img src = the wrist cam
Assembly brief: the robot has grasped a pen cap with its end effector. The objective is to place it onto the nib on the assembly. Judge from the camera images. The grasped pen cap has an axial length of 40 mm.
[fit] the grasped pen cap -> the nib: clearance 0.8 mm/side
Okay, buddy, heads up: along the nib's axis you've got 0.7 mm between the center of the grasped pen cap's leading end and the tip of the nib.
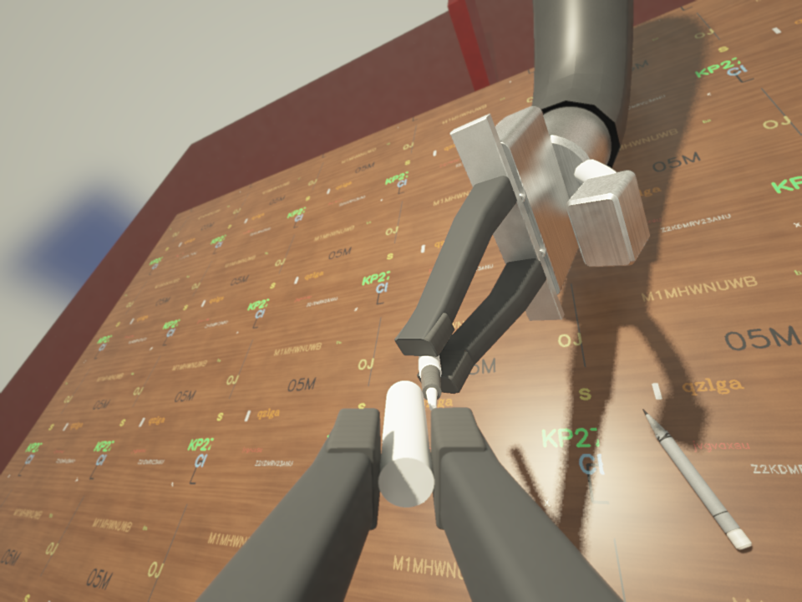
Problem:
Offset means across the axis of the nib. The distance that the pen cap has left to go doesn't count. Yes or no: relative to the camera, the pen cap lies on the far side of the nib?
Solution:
No
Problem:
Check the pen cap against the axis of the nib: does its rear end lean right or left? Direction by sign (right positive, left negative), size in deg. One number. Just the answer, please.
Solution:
2.0
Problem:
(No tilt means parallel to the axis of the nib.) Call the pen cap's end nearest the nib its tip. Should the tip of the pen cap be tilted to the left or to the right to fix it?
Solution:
The tip should be tilted to the right.
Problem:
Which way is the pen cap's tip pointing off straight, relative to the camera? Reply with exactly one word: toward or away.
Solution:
away
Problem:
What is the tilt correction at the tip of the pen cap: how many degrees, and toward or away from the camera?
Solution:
5.7° toward the camera
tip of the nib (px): (433, 407)
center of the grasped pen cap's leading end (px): (405, 398)
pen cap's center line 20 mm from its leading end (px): (405, 431)
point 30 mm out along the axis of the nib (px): (438, 477)
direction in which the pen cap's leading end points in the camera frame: [0.01, -0.17, 0.98]
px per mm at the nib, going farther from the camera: 2.9
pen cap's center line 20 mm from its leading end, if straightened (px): (403, 438)
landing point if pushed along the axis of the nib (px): (405, 397)
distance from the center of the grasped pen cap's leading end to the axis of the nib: 9 mm
